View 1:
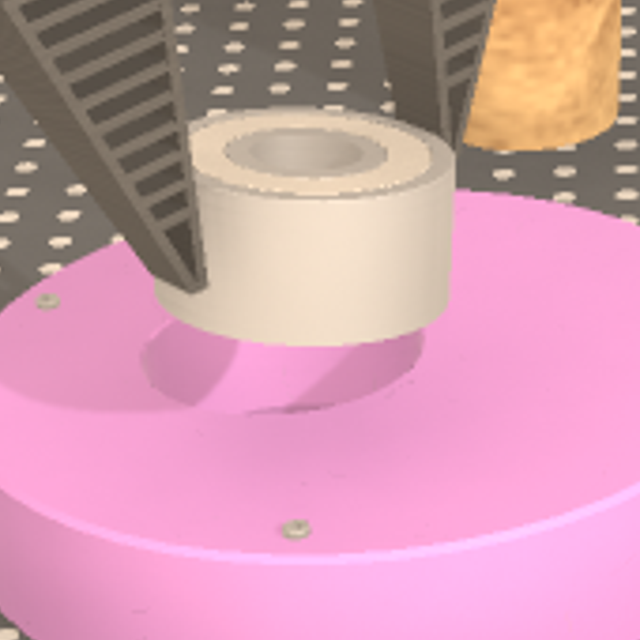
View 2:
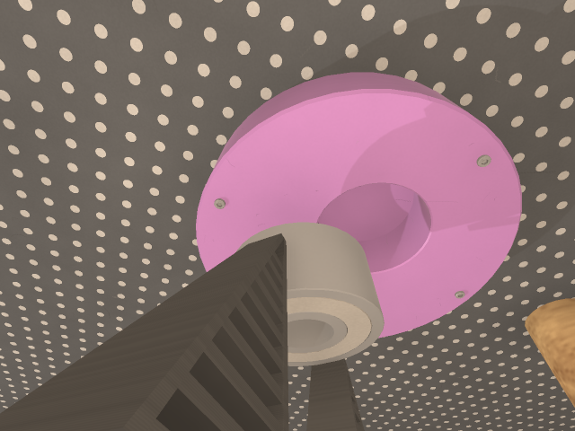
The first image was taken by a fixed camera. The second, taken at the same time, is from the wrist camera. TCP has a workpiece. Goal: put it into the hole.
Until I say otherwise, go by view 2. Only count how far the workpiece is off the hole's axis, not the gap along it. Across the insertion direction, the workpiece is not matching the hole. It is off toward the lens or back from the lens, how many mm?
Toward the lens, 9.3 mm.
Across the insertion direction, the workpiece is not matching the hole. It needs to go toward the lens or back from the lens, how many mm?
Back from the lens, 9.3 mm.
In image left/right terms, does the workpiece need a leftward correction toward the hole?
No
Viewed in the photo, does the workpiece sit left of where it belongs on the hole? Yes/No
Yes
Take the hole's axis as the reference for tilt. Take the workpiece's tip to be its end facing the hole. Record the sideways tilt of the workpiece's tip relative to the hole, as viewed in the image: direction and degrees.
Left, 1.8°
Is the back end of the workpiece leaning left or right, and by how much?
Right, 1.8°
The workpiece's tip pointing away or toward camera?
toward
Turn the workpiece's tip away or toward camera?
away
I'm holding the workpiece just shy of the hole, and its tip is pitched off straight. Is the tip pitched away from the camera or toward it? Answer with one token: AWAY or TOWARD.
TOWARD
